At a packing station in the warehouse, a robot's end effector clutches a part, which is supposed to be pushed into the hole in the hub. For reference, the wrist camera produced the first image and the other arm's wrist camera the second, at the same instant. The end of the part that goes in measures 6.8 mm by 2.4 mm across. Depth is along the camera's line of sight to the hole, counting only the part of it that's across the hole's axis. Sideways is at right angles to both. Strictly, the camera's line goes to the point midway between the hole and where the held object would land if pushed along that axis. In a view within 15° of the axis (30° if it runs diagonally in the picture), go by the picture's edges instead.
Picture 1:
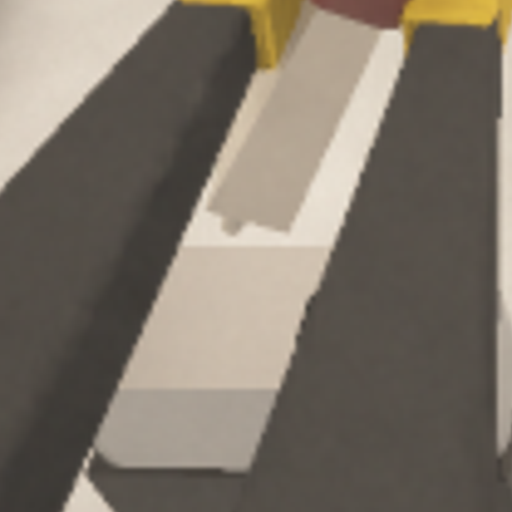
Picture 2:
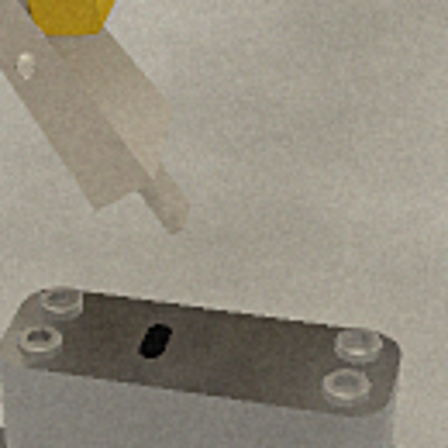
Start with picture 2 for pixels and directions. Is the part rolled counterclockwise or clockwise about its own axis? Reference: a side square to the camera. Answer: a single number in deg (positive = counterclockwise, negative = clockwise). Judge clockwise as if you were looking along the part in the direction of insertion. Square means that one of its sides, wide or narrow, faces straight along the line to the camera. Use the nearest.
-26
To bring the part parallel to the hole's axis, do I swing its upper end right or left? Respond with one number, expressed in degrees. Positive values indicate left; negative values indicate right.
-34
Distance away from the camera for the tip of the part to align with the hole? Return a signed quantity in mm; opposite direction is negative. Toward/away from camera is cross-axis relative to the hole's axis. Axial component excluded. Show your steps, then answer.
Picture 2: tip at (180, 219), hole at (155, 341)
Picture 1: tip at (235, 210), hole at (316, 317)
Let g be the gap along the axis, d the offset away from picture 2's camera, and s the offset to the right in picture 2
s ≈ 3.2 mm
In picture 2 it looks 14.8 mm out along the axis: 0.81 g + 0.58 d - 0.01 s = 14.8
In picture 1 it looks 13.9 mm out along the axis: 0.62 g - 0.73 d + 0.29 s = 13.9
Solving: g = 19.3 mm, d = -1.4 mm
So: 1.4
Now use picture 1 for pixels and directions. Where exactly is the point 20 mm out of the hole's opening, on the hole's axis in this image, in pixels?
(262, 211)
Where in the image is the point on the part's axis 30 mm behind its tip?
(330, 29)
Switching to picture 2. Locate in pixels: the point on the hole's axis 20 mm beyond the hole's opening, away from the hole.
(154, 207)
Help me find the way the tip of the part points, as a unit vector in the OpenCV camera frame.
[0.58, 0.68, 0.46]
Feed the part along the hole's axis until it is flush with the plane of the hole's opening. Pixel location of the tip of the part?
(180, 348)
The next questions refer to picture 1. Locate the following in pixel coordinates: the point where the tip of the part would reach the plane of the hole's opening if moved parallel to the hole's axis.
(288, 312)
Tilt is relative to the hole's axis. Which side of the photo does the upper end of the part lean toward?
The right.
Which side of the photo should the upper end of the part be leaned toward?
The left.
